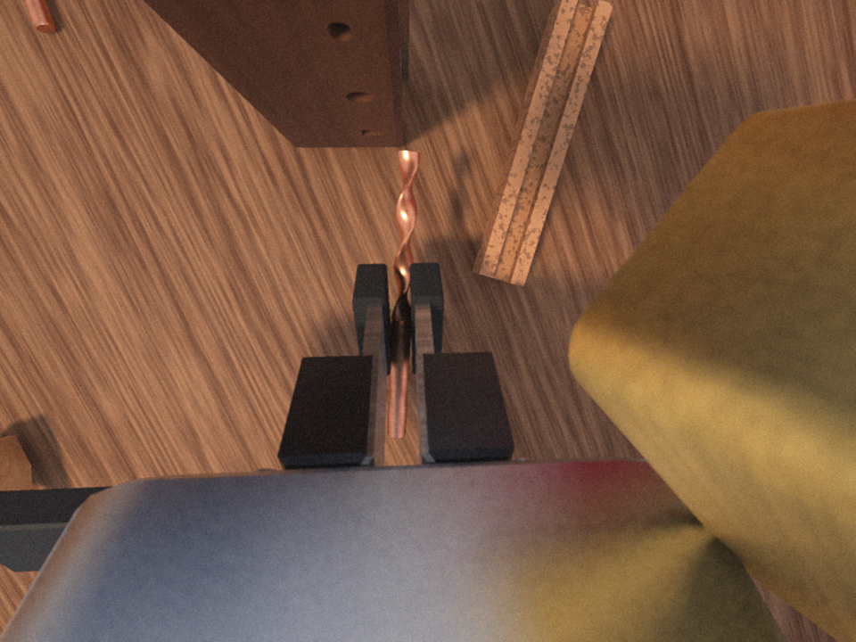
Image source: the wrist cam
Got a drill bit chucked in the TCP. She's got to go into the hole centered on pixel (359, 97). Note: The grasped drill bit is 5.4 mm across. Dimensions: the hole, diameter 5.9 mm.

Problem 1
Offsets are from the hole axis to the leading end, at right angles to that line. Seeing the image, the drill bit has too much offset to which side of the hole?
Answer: The right
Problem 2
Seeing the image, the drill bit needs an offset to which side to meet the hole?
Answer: The left
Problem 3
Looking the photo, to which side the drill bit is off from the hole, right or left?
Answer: Right
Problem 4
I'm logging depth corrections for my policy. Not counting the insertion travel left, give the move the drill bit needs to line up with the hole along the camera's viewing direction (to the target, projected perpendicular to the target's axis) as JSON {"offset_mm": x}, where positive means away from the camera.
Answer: {"offset_mm": -6.1}
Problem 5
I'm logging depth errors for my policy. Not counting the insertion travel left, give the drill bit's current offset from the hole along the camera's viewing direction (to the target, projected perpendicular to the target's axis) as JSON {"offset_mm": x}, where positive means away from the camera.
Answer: {"offset_mm": 6.1}
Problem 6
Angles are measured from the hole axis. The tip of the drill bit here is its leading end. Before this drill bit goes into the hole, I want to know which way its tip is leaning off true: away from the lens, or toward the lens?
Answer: Toward the lens
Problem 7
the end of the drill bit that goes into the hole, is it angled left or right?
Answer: right
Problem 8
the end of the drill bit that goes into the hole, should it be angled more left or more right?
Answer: left
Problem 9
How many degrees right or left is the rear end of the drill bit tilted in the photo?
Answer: 4° left.
